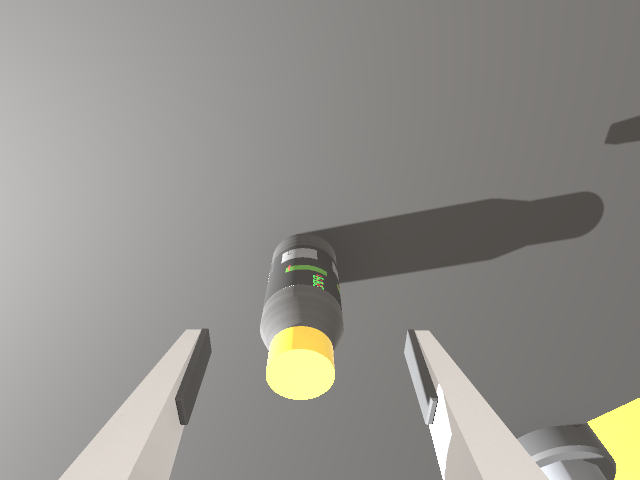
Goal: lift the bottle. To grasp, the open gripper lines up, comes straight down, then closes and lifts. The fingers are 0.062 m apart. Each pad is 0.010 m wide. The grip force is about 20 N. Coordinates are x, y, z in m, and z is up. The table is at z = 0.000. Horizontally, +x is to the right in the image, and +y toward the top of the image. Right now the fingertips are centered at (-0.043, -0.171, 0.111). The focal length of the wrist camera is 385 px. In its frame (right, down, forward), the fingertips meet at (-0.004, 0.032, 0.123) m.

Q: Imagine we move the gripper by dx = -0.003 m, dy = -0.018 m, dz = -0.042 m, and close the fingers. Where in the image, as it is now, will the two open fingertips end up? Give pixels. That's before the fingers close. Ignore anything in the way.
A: (231, 307) and (374, 308)

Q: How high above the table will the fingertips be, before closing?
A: 0.070 m

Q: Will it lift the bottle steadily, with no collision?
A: No

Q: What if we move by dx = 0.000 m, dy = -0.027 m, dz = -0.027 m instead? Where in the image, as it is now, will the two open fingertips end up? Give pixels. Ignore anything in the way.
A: (234, 346) and (384, 346)

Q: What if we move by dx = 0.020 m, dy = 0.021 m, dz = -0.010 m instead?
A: (274, 265) and (467, 267)
